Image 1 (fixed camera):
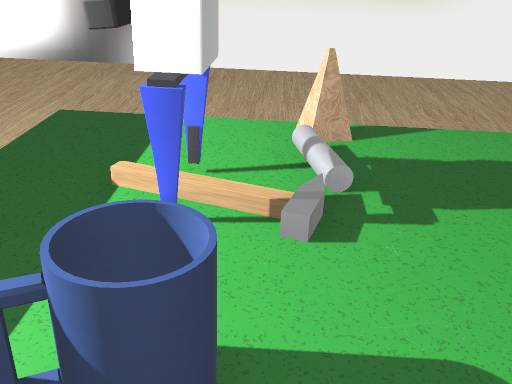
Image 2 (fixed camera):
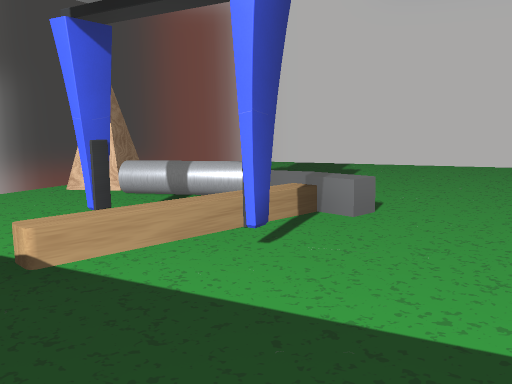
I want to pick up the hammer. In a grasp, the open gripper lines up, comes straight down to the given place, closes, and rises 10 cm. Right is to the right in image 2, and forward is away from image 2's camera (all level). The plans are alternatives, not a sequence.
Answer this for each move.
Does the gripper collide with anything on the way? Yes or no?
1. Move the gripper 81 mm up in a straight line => No
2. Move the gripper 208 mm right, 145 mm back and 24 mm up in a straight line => Yes
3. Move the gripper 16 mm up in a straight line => No
